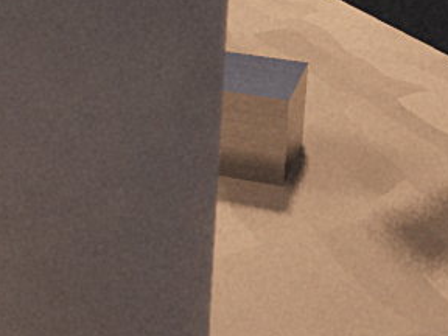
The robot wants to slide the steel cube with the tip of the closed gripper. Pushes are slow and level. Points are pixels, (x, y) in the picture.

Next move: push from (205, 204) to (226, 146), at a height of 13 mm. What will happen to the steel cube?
It slides, and turns clockwise by about 15° (seen from above).
